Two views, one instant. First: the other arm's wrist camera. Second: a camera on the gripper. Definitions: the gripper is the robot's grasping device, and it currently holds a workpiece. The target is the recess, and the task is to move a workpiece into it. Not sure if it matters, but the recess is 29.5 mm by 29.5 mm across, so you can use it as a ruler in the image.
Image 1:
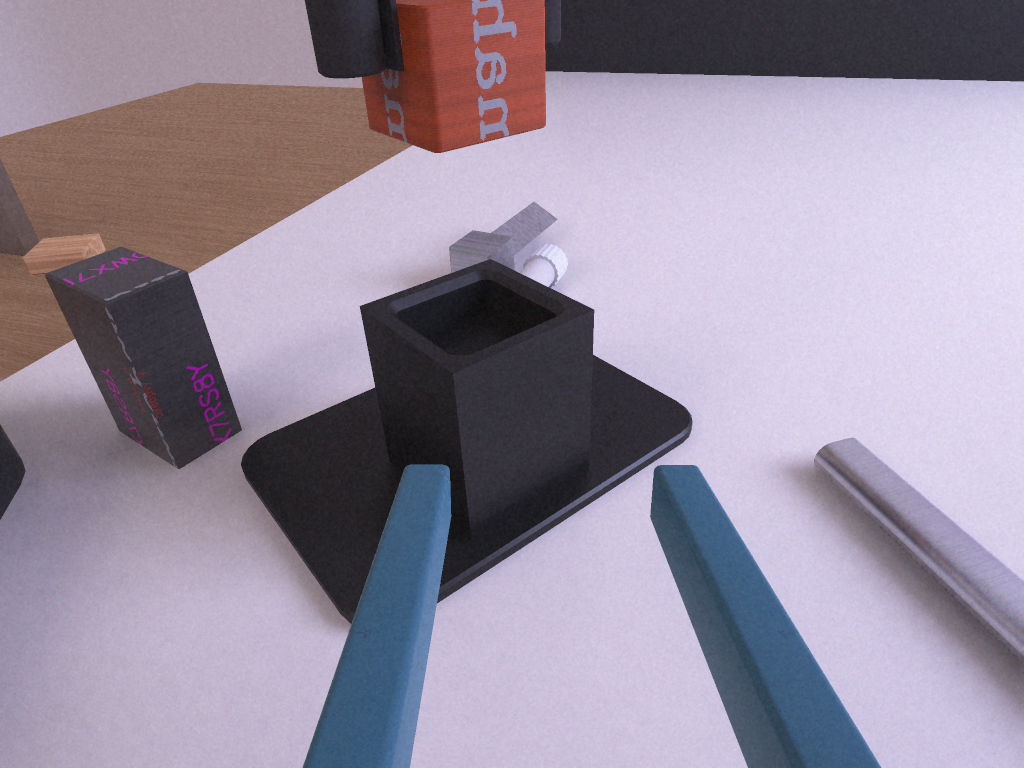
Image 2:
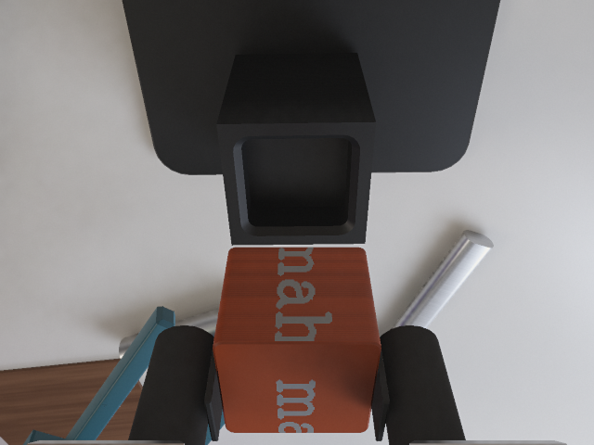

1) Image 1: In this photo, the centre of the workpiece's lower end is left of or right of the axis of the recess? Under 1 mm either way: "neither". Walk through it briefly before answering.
Leading end at (456, 128), recess at (474, 307)
Gap along the axis ≈ 41.3 mm
Pushed straight in, it lands at (471, 306)
Its miss has a component of 2.7 px left
Scale that way ≈ 4.15 px/mm
Offset = 2.7 / 4.15 = 0.7 mm
=> neither
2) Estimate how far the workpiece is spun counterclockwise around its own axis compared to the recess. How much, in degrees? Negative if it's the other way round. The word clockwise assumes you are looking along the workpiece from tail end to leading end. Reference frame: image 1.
-1
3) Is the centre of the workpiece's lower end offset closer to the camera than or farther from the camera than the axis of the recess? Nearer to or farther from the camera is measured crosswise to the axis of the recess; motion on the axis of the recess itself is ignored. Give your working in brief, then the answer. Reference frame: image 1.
Image 1: leading end at (456, 128), recess at (474, 307)
Image 2: leading end at (297, 294), recess at (297, 189)
Let g be the gap along the axis, d the offset away from image 1's camera, and s the offset to the right in image 1
s ≈ -0.6 mm
In image 1 it looks 37.0 mm out along the axis: 0.89 g + 0.47 d = 37.0
In image 2 it looks 22.3 mm out along the axis: 0.56 g - 0.69 d + 0.45 s = 22.3
Solving: g = 41.2 mm, d = 0.7 mm
=> farther
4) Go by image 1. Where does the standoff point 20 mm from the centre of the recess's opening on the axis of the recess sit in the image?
(468, 228)
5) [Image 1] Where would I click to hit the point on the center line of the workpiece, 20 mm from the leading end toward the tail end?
(447, 18)
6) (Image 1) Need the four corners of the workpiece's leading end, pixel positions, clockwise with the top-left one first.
(366, 129), (472, 106), (549, 127), (436, 154)
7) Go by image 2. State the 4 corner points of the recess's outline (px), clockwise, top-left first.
(239, 143), (353, 141), (347, 229), (248, 231)
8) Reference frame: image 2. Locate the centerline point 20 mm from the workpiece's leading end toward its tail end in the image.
(296, 374)
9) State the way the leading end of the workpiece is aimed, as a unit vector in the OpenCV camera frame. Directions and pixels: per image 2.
[0.00, -0.62, 0.79]
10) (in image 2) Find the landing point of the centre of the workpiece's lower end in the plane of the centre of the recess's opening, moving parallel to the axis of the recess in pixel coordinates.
(297, 186)
